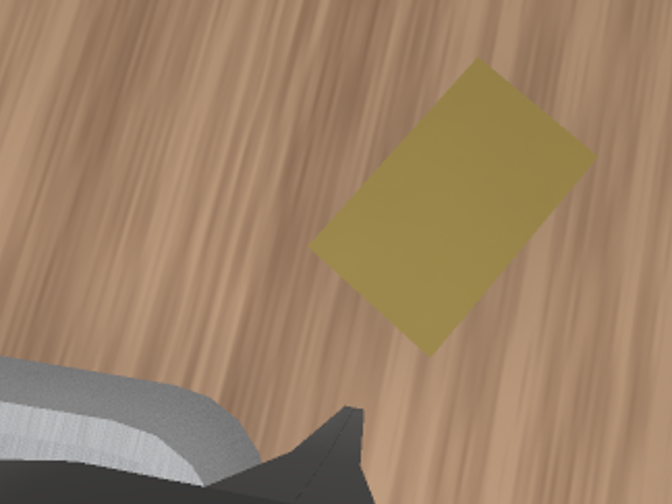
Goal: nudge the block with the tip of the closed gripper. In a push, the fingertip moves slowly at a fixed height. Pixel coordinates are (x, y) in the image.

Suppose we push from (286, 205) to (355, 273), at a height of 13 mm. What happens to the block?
It slides, and turns counterclockwise by about 20° (seen from above).
